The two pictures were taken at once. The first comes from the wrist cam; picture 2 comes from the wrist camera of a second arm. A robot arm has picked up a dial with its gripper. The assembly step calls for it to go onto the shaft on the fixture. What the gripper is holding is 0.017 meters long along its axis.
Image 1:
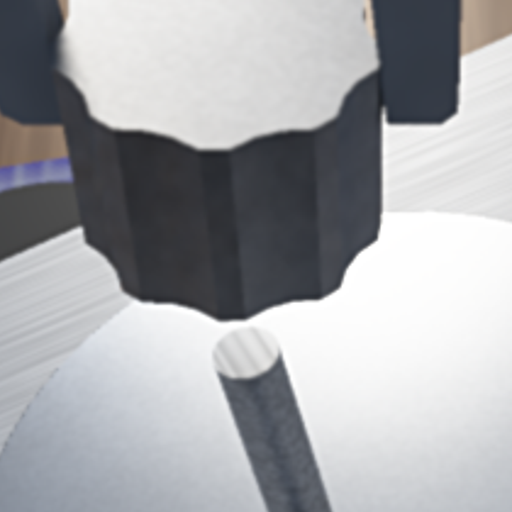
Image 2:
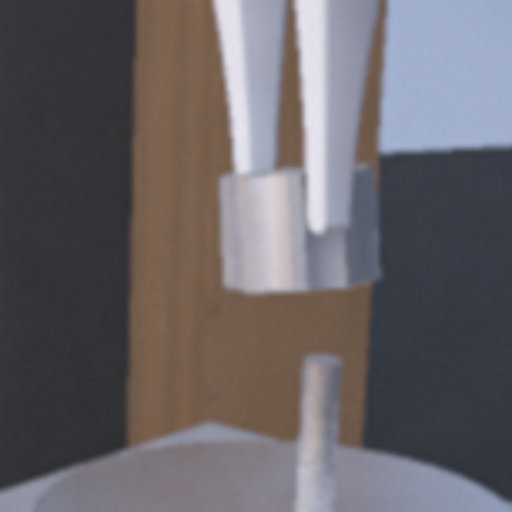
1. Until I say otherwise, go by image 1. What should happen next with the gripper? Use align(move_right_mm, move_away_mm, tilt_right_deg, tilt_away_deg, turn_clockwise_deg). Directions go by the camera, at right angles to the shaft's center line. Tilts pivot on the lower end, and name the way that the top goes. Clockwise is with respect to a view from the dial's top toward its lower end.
align(-2.6, -2.8, -9, 1, 0)
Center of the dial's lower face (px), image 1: (234, 218)
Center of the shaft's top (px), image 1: (245, 351)
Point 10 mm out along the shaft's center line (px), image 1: (217, 270)
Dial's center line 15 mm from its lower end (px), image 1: (219, 65)
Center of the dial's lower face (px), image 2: (302, 283)
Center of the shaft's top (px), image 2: (322, 359)
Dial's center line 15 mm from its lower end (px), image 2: (297, 186)
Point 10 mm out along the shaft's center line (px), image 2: (326, 297)
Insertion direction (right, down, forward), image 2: [-0.01, 0.95, 0.30]
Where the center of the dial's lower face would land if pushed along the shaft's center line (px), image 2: (298, 358)
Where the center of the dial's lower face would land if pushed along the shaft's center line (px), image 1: (267, 320)
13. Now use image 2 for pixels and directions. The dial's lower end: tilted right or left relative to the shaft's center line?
Right
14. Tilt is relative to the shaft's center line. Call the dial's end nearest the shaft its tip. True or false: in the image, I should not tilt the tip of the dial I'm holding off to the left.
False
